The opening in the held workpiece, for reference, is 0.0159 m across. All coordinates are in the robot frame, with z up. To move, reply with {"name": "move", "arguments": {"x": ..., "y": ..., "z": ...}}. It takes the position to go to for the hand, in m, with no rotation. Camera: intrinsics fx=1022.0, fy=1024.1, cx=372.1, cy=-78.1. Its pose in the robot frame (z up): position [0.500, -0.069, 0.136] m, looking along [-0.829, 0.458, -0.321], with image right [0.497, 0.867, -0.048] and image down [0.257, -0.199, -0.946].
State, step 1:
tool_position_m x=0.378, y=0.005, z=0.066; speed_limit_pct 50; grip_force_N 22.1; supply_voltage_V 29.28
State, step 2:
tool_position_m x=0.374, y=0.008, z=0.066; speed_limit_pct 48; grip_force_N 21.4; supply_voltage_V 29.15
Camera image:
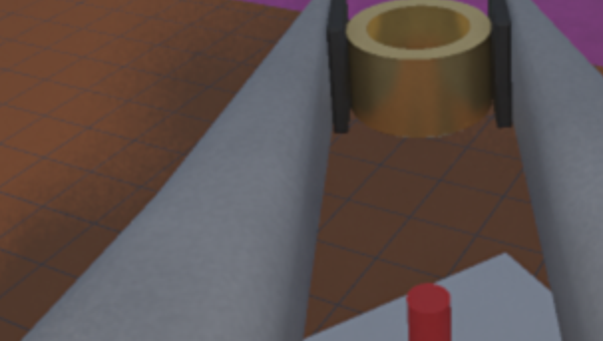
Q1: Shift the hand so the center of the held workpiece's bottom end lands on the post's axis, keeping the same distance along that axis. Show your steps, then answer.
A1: Now at x=0.374, y=0.008, z=0.066
Move by x=0.003, y=-0.002, z=0.000
x: 0.374 + 0.003 = 0.377
y: 0.008 - 0.002 = 0.006
z: 0.066 + 0.000 = 0.066
=> {"name": "move", "arguments": {"x": 0.377, "y": 0.006, "z": 0.066}}
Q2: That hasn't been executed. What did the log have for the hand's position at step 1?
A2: x=0.378, y=0.005, z=0.066
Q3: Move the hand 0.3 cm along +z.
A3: {"name": "move", "arguments": {"x": 0.374, "y": 0.008, "z": 0.069}}
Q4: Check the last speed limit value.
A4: 48%
